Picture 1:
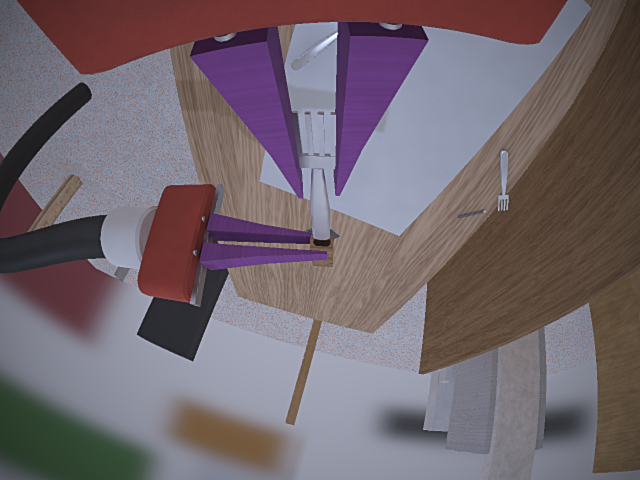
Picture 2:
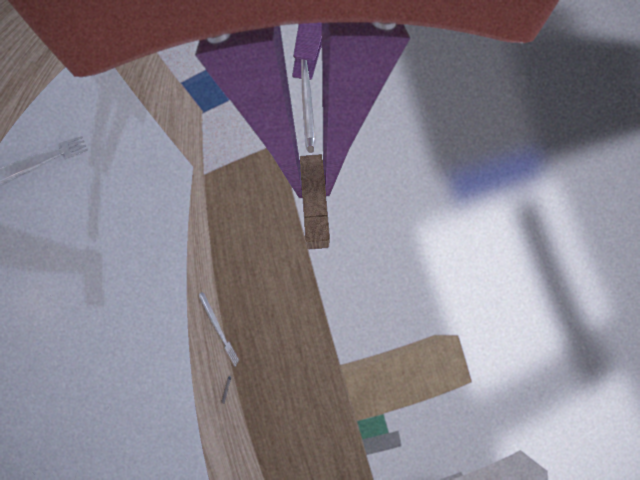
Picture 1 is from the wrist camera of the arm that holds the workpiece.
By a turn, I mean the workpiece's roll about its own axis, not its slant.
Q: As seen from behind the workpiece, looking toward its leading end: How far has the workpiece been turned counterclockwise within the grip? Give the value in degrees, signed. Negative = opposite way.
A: -7.4
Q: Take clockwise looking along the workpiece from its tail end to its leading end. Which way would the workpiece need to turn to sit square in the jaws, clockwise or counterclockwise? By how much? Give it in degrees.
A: counterclockwise, 7.4°
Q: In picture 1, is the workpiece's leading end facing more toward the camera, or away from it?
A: away
